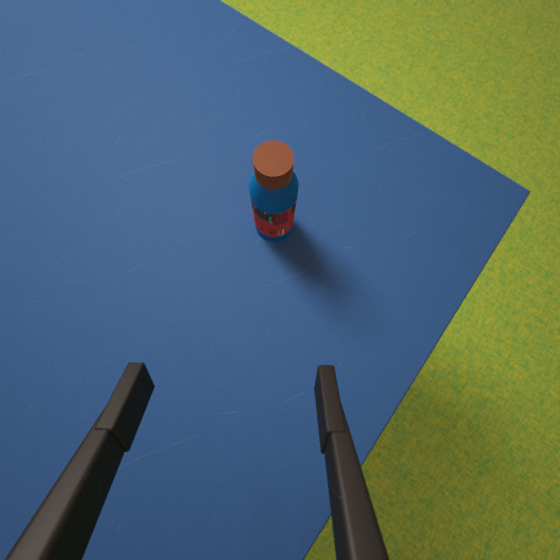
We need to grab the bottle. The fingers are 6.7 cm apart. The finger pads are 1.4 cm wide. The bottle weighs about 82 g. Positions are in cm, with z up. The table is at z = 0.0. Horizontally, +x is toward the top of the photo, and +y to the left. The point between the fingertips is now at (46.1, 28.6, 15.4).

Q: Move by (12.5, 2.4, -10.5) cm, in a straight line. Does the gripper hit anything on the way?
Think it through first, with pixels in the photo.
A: Path of the gripper's tip: (233, 375) to (228, 211)
Height above the table: 15.4 cm to 4.9 cm
After 14.6 cm, a finger hits the bottle at (273, 212).
Answer: Yes

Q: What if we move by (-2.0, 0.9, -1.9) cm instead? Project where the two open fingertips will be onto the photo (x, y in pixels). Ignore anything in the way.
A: (144, 415) and (291, 416)

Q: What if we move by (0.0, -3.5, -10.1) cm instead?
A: (255, 359) and (343, 360)

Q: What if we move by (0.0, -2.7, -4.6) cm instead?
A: (233, 365) and (350, 367)

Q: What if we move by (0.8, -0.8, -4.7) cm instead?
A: (201, 350) and (317, 352)
